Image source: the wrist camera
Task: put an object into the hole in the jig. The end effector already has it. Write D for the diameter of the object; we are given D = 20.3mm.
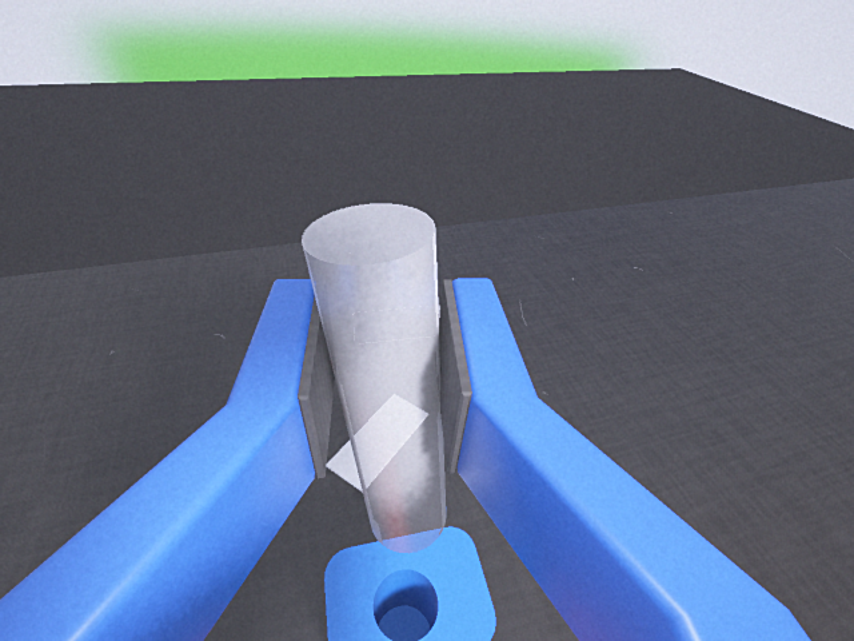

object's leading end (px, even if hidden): [408, 516]
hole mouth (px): [405, 604]
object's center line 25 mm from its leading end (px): [400, 460]
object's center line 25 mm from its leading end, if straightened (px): [411, 466]
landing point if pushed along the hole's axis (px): [404, 578]

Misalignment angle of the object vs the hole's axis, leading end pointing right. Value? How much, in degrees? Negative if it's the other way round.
5.9

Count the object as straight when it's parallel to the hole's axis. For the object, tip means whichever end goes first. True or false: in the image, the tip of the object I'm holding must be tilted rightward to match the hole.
False

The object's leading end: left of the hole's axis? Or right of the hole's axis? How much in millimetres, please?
0.9 mm left

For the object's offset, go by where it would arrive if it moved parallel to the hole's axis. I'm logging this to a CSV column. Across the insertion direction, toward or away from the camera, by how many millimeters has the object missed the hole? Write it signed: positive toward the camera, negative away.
-7.6

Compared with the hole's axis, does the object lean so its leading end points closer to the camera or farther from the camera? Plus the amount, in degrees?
3.3° closer

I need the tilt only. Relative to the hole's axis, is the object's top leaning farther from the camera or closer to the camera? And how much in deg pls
3.3° farther
